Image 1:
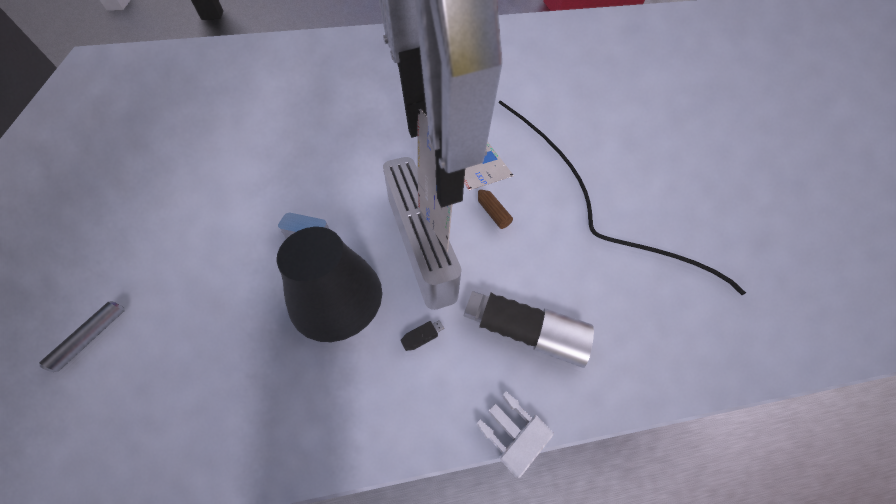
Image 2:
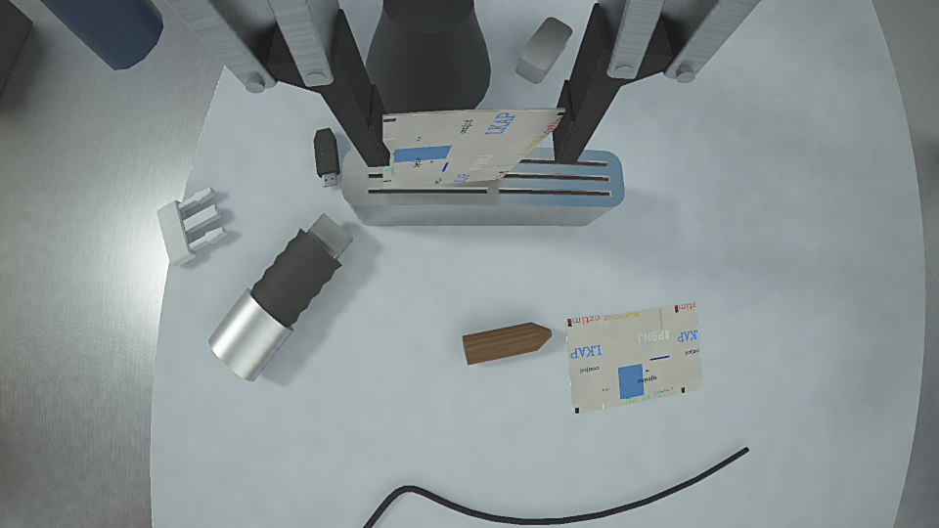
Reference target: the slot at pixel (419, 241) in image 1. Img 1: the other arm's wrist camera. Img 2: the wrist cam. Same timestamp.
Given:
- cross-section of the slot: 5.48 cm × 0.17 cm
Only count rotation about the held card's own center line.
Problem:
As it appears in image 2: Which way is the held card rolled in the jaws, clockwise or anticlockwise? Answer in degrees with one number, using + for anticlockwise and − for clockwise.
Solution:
5
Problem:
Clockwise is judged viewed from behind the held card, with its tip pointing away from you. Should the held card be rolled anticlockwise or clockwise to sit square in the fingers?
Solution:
clockwise
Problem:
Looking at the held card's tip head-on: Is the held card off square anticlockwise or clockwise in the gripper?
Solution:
clockwise
